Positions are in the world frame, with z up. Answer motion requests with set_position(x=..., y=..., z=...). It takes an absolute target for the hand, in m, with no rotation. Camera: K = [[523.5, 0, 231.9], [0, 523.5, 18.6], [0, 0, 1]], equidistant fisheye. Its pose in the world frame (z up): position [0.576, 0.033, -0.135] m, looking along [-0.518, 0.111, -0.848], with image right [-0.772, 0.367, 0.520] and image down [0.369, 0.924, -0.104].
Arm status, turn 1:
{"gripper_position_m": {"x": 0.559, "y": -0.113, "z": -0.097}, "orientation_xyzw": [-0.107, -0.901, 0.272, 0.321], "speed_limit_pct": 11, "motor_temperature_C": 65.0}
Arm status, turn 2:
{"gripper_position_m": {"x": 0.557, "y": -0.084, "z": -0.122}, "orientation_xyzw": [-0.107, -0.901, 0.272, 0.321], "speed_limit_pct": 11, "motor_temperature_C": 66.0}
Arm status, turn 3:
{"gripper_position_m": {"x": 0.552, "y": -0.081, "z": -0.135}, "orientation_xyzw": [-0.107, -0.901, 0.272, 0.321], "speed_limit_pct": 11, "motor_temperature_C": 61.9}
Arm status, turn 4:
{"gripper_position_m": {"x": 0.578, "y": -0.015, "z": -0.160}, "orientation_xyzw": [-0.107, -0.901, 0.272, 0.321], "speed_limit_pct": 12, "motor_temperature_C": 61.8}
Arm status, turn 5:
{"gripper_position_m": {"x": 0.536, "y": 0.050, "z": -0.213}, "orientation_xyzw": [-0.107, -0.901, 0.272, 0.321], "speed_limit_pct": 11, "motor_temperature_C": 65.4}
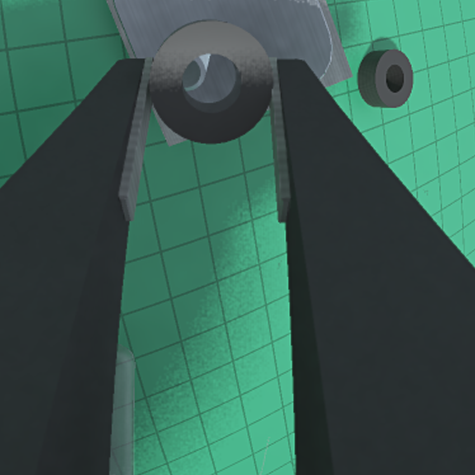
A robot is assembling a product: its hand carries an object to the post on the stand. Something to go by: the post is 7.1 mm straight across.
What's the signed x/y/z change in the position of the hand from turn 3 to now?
{"x": -0.016, "y": 0.131, "z": -0.078}
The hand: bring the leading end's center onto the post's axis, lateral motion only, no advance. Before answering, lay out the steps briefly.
Now at {"x": 0.536, "y": 0.050, "z": -0.213}
Move by {"x": 0.003, "y": -0.001, "z": -0.002}
x: 0.536 + 0.003 = 0.539
y: 0.050 - 0.001 = 0.049
z: -0.213 - 0.002 = -0.215
Answer: set_position(x=0.539, y=0.049, z=-0.215)
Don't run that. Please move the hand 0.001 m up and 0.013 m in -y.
set_position(x=0.536, y=0.037, z=-0.212)
